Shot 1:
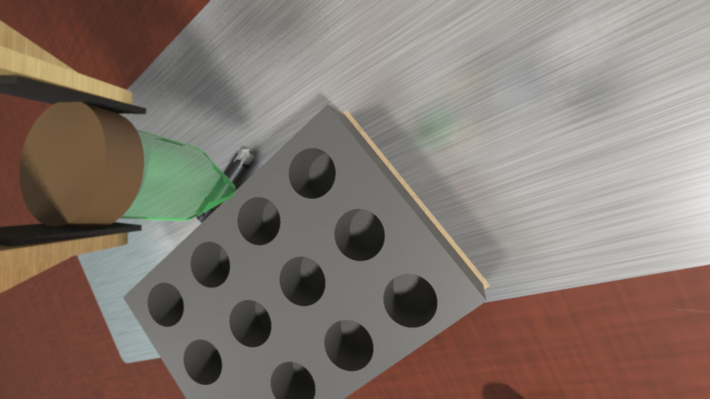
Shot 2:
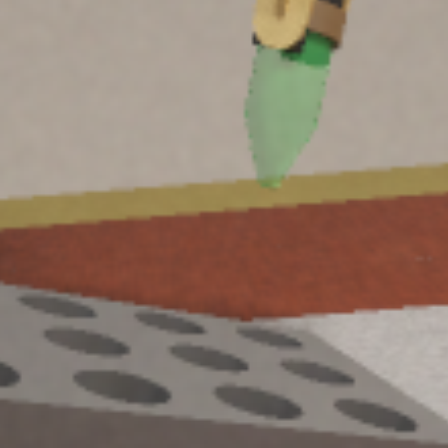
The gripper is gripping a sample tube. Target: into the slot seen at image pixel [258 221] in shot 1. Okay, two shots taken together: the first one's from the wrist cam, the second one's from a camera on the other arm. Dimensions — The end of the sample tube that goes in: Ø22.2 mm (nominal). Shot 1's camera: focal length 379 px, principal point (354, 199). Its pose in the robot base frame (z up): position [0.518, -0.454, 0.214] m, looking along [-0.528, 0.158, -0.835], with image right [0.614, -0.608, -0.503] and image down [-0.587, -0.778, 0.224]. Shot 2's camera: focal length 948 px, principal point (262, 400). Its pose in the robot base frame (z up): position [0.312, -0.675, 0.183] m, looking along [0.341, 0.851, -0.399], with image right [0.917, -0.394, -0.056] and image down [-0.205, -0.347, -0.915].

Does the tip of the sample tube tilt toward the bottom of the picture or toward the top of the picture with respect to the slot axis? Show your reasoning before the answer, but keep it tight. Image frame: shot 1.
Tip at (228, 190)
50 mm back along its center line: (77, 165)
If it were straight, that would be at (88, 190)
The difference has a component of 26.8 px toward the top of the picture
At about 4.65 px/mm, that's 26.8 / 4.65 = 5.8 mm
Its rear end leans asin(5.8 / 50) = 7° that way, so its tip points toward the bottom of the picture
=> down
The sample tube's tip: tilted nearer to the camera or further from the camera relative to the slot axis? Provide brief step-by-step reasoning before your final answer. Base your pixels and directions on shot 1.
Tip at (228, 190)
50 mm back along its center line: (77, 165)
If it were straight, that would be at (88, 190)
The difference has a component of 11.2 px further from the camera
At about 3.55 px/mm, that's 11.2 / 3.55 = 3.2 mm
Its rear end leans asin(3.2 / 50) = 4° that way, so its tip points nearer to the camera
=> nearer
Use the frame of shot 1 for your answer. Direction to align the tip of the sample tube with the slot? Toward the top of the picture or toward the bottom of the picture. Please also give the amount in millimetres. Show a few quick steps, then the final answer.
Tip at (228, 190), slot at (258, 221)
Gap along the axis ≈ 46.4 mm
Pushed straight in, it lands at (289, 190)
Its miss has a component of 28.2 px toward the top of the picture
Scale that way ≈ 2.16 px/mm
Offset = 28.2 / 2.16 = 13.1 mm
=> down, 13.1 mm
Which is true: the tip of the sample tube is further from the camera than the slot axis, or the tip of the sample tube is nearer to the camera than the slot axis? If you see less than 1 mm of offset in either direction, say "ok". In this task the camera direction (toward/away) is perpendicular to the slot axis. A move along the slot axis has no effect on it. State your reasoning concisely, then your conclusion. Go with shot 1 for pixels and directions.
Shot 1: tip at (228, 190), slot at (258, 221)
Shot 2: tip at (267, 187), slot at (169, 323)
Let g be the gap along the axis, d the offset away from shot 1's camera, and s the offset downward in shot 1
s ≈ -13.1 mm
In shot 1 it looks 8.2 mm out along the axis: 0.51 g + 0.86 d + 0.06 s = 8.2
In shot 2 it looks 47.3 mm out along the axis: 0.98 g + 0.05 d - 0.21 s = 47.3
Solving: g = 46.3 mm, d = -17.0 mm
=> nearer
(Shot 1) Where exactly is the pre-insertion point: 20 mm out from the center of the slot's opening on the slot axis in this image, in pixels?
(233, 224)
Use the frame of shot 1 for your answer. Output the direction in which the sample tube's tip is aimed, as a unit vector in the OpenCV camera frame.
[0.35, 0.09, 0.93]
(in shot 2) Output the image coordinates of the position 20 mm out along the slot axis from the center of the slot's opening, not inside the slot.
(184, 259)
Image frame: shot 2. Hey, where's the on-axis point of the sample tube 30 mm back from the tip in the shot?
(287, 87)
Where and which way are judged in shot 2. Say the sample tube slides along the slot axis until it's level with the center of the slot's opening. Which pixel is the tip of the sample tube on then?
(231, 331)
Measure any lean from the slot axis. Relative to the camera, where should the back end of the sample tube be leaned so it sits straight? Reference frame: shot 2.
Toward the camera
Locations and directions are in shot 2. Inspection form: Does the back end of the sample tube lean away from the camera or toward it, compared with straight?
The back end leans 7° away from the camera.
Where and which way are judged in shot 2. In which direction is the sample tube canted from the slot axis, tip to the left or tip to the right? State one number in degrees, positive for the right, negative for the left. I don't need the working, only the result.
+2
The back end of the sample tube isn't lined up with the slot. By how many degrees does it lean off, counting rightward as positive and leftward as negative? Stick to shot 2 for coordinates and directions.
-2°
